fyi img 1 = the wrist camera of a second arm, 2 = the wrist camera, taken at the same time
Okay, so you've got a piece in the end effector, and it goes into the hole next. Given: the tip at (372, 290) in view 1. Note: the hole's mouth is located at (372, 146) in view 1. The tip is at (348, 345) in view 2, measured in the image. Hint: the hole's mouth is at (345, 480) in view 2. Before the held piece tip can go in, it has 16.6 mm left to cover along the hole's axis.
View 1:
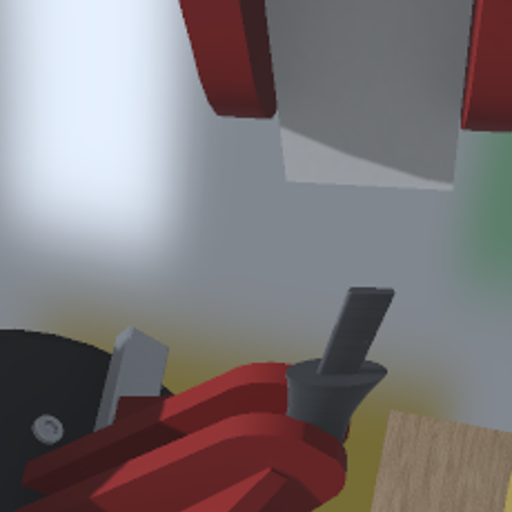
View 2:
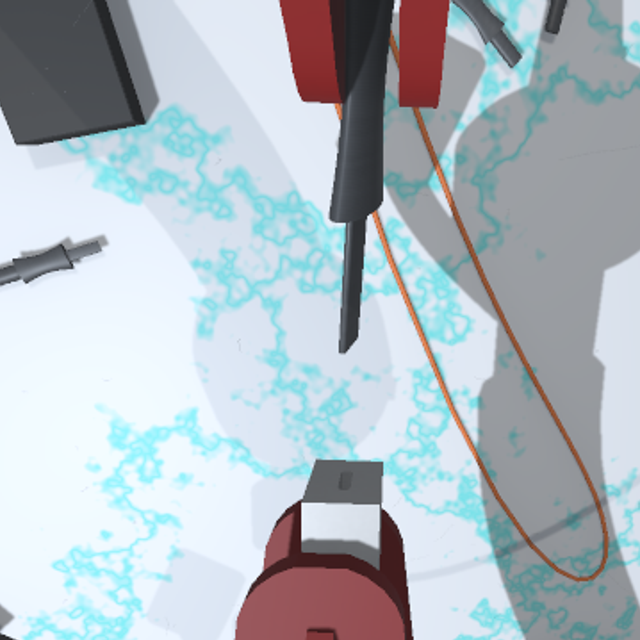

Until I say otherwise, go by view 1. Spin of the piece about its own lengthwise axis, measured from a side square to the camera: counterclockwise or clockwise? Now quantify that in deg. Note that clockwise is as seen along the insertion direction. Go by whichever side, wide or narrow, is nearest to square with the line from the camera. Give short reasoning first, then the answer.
Across its tip, its midline runs from (348, 290) to (395, 291)
Square to the camera, that would run from (349, 280) to (394, 301)
So it's rolled about 30° clockwise
Final answer: clockwise, 30°
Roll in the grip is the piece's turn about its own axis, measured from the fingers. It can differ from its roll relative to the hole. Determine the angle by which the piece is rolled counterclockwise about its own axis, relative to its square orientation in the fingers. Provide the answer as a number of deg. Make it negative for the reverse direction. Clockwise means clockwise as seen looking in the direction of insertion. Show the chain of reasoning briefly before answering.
Across its tip, its midline runs from (348, 290) to (395, 291)
Square in the fingers, that would run from (348, 285) to (395, 296)
So it's rolled about 15° clockwise
Final answer: -15
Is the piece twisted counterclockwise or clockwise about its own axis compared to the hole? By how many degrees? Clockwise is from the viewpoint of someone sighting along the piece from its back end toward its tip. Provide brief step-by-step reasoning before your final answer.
Across its tip, its midline runs from (348, 290) to (395, 291)
Matched to the hole, that would run from (348, 285) to (395, 296)
So it's rolled about 15° clockwise
Final answer: clockwise, 15°
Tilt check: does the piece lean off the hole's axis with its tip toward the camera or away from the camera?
toward
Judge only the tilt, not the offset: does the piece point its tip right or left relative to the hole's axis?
right
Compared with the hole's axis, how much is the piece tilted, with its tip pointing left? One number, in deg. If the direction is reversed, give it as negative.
-15
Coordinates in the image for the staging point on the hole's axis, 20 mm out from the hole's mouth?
(372, 315)
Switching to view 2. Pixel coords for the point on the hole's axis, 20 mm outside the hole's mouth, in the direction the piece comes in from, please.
(347, 314)
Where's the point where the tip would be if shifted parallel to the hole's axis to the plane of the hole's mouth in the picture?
(346, 480)
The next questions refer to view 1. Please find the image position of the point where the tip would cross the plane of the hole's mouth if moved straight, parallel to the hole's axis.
(371, 145)
